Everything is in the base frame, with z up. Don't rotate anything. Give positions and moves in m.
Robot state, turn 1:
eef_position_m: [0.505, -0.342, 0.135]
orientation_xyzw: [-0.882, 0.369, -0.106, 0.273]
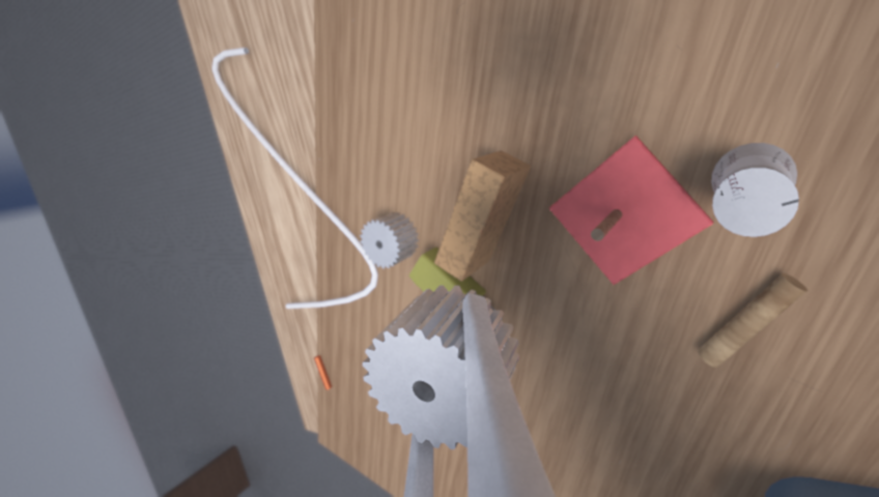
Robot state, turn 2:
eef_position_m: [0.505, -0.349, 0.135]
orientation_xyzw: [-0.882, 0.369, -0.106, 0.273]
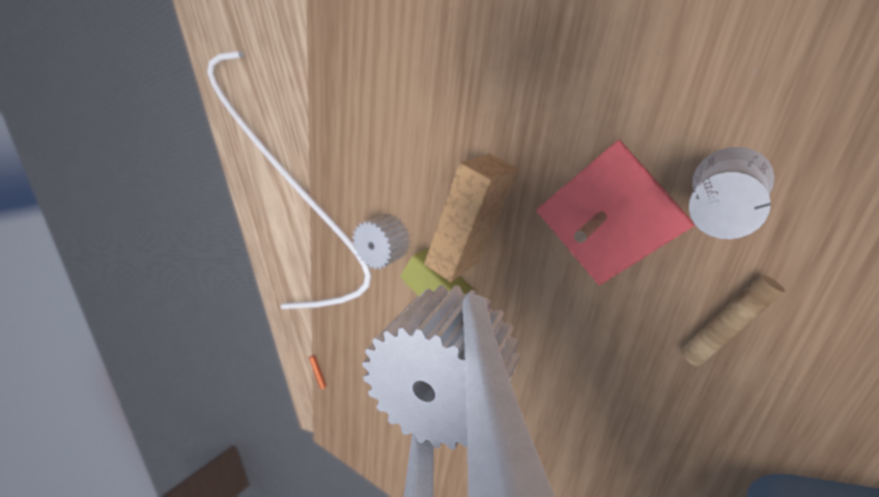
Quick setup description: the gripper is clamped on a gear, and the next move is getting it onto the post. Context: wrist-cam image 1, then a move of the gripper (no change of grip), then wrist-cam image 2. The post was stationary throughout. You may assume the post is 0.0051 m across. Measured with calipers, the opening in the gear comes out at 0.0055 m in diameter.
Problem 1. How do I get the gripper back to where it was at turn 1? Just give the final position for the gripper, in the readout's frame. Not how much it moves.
[0.505, -0.342, 0.135]
